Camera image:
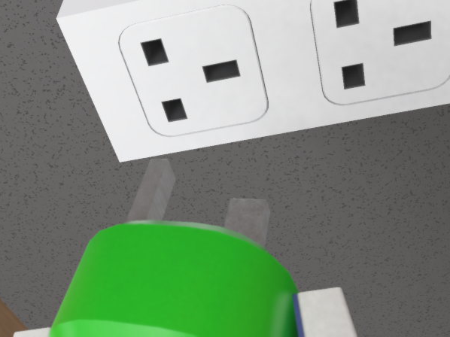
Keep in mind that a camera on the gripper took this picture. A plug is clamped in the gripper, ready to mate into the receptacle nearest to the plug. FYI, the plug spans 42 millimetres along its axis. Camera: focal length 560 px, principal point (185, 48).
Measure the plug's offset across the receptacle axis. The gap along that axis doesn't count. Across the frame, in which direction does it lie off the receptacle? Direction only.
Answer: right
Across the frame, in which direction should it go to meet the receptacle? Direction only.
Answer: left
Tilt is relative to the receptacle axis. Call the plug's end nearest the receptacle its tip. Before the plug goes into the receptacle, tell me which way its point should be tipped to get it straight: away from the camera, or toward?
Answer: Away
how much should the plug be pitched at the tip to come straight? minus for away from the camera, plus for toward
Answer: -4°
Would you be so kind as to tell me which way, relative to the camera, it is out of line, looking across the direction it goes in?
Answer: Toward the camera
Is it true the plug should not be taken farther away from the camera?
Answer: No
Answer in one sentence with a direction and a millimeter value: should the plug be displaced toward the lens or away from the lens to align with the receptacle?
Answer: It should be displaced 1.0 mm away from the lens.
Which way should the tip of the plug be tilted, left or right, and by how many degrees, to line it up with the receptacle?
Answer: Left, 14 degrees
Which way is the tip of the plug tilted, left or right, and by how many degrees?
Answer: Right, 14 degrees
